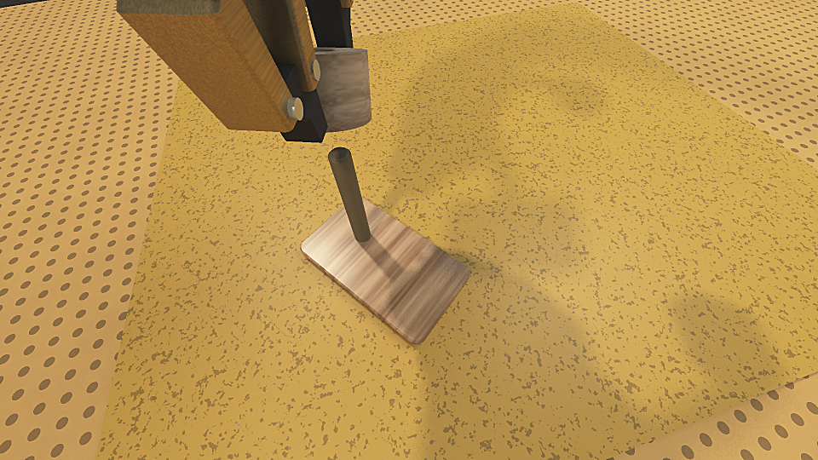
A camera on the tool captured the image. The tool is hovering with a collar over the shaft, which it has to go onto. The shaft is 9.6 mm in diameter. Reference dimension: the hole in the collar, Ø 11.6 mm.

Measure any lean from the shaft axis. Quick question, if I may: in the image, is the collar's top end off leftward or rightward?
It is off 8° rightward.
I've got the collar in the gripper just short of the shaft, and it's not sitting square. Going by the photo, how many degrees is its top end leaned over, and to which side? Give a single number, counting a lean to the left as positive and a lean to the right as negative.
-8°
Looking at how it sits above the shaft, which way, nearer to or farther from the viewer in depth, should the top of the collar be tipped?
Toward the viewer
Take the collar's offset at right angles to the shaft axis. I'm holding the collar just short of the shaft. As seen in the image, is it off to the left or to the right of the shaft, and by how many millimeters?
To the left, 0.7 mm
